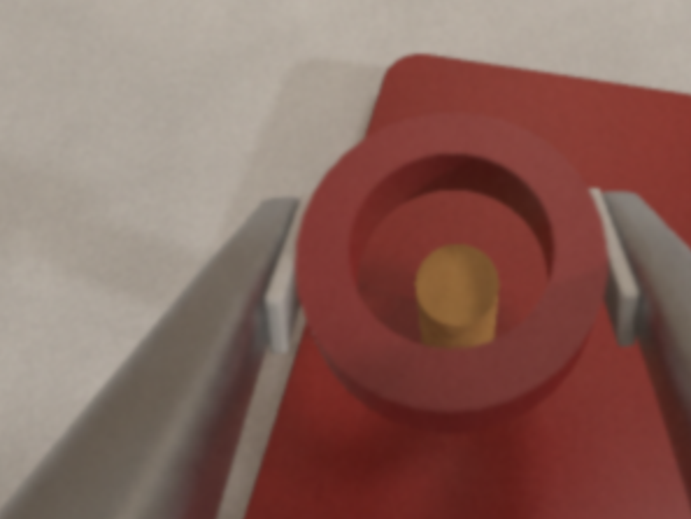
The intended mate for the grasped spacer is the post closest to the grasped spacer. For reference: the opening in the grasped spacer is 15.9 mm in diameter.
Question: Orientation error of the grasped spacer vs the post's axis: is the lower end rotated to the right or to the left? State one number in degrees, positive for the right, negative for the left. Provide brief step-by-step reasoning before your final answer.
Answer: Lower end at (452, 275)
10 mm back along its center line: (451, 221)
If it were straight, that would be at (451, 221)
The difference has a component of 0.4 px to the left
At about 13.59 px/mm, that's 0.4 / 13.59 = 0.0 mm
Its top leans asin(0.0 / 10) = 0° that way
Answer: 0
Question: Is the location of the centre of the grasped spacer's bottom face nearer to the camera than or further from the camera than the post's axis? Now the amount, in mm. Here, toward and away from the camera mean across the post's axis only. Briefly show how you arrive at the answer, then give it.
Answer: Lower end at (452, 275), post at (457, 283)
Gap along the axis ≈ 10.8 mm
Pushed straight on, it lands at (453, 321)
Its miss has a component of 37.9 px nearer to the camera
Scale that way ≈ 10.39 px/mm
Offset = 37.9 / 10.39 = 3.6 mm
Answer: nearer, 3.6 mm
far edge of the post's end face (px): (456, 244)
